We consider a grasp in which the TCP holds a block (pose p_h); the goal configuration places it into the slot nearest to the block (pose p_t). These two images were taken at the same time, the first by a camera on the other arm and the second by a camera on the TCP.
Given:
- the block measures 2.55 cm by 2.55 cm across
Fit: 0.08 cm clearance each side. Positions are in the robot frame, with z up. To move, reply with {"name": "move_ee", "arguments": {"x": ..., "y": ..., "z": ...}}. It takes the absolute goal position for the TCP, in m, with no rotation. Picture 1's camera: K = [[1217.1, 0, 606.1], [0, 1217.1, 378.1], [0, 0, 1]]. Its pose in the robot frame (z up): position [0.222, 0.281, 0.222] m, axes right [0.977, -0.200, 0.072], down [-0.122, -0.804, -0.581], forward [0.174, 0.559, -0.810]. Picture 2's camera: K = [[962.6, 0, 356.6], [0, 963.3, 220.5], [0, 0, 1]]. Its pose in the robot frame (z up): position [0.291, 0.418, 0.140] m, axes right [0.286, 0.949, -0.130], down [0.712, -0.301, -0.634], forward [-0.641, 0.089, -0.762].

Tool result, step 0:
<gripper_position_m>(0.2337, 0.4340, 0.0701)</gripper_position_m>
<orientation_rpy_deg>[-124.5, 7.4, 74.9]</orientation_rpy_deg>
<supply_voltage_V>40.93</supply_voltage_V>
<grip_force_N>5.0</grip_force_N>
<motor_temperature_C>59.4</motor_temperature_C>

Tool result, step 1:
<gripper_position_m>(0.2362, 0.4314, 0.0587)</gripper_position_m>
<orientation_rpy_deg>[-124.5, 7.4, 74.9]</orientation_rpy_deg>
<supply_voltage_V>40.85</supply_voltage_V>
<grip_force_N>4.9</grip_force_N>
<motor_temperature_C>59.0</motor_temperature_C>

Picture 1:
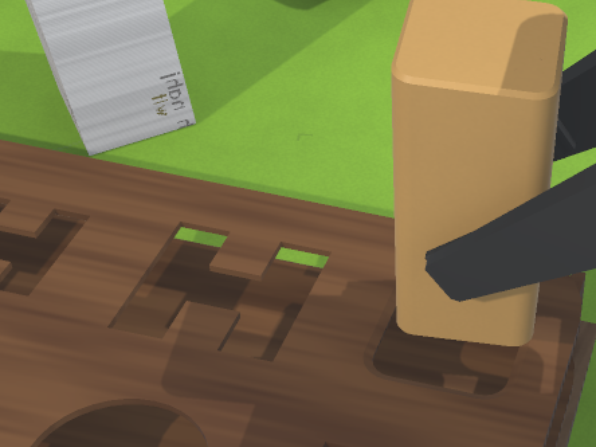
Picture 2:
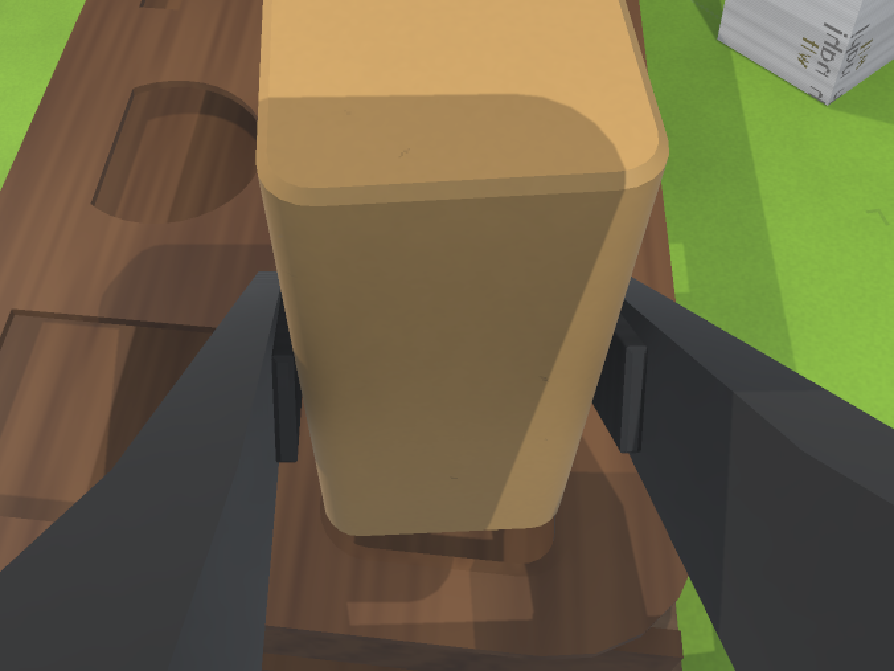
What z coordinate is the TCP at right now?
0.0587 m
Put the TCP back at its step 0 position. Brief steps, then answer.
Now at (0.2362, 0.4314, 0.0587)
Move by (-0.0025, 0.0026, 0.0114)
x: 0.2362 - 0.0025 = 0.2337
y: 0.4314 + 0.0026 = 0.4340
z: 0.0587 + 0.0114 = 0.0701
Answer: {"name": "move_ee", "arguments": {"x": 0.2337, "y": 0.4340, "z": 0.0701}}
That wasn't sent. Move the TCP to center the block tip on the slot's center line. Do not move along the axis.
{"name": "move_ee", "arguments": {"x": 0.2332, "y": 0.4352, "z": 0.0584}}
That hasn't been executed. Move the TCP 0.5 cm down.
{"name": "move_ee", "arguments": {"x": 0.2362, "y": 0.4314, "z": 0.0537}}
